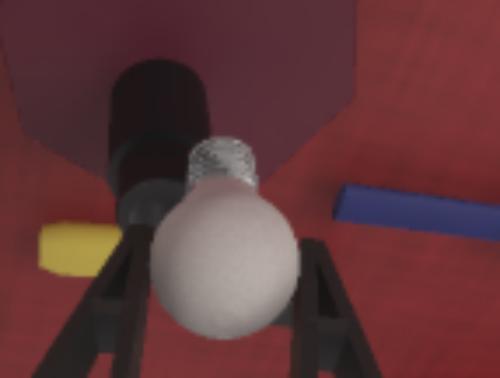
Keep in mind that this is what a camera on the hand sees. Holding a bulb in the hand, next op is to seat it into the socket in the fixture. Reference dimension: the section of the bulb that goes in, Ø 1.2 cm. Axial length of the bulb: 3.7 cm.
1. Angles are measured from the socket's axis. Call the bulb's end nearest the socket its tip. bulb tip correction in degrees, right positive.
-4
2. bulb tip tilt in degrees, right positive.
4
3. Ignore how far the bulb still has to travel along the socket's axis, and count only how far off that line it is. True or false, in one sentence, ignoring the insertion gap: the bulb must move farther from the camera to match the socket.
True, it must move farther from the camera.
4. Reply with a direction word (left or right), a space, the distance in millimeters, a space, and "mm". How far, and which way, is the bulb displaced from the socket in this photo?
right 11.3 mm
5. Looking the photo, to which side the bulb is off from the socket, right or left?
Right
